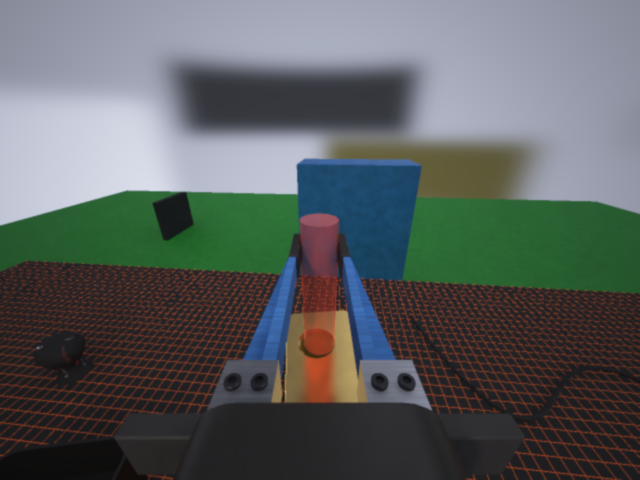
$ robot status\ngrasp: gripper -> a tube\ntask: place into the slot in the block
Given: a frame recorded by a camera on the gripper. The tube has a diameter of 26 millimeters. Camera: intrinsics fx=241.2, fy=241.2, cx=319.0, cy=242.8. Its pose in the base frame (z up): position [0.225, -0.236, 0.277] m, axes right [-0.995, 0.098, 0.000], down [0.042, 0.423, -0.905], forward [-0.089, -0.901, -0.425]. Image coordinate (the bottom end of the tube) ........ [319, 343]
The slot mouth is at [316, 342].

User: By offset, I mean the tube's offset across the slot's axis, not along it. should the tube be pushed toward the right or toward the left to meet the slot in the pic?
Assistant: toward the left

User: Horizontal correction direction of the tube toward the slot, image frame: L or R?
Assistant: L

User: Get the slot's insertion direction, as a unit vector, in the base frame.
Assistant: [0.00, 0.00, -1.00]

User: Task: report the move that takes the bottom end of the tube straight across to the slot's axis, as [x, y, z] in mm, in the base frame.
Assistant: [2.4, -1.4, 0.0]

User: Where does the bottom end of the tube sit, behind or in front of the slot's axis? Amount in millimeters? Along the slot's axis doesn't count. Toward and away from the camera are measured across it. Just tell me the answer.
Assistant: In front, 1 mm

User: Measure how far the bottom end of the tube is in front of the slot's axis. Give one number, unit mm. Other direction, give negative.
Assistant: 1
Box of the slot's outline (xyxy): [300, 330, 332, 356]
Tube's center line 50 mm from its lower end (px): [319, 296]
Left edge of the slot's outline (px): [300, 342]
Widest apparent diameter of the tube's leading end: 27 px
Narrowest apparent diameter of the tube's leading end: 21 px
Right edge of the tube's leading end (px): [332, 343]
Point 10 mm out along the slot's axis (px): [316, 333]
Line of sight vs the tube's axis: 42°
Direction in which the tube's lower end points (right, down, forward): [0.00, 0.91, 0.43]
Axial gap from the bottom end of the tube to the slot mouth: 0 mm
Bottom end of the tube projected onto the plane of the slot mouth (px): [319, 343]
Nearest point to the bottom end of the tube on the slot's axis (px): [316, 342]
